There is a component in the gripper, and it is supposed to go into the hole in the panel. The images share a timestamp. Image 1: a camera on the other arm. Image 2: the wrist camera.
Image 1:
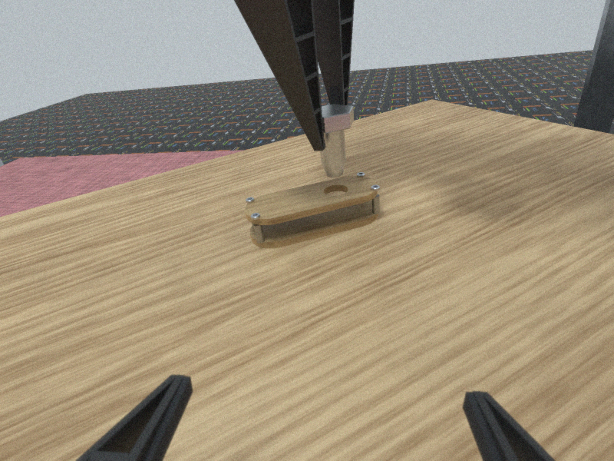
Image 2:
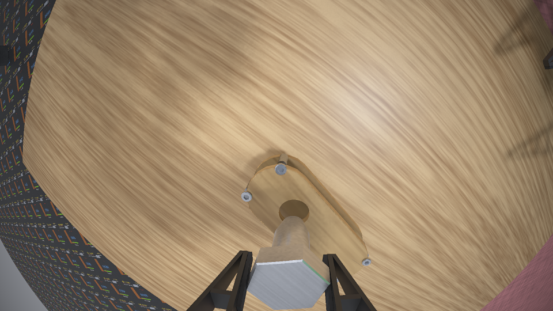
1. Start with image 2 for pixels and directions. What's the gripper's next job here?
It's lined up and straight, so push it straight in.
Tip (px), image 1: (334, 174)
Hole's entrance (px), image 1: (335, 190)
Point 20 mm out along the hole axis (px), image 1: (333, 162)
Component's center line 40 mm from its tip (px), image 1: (329, 112)
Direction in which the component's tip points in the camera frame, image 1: [0.11, 0.85, 0.51]
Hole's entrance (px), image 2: (294, 213)
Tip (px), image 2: (293, 225)
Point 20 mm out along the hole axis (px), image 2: (292, 235)
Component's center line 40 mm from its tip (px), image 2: (286, 286)
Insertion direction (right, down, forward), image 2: [0.11, -0.30, 0.95]
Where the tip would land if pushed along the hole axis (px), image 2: (294, 213)
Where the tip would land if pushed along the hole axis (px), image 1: (335, 190)
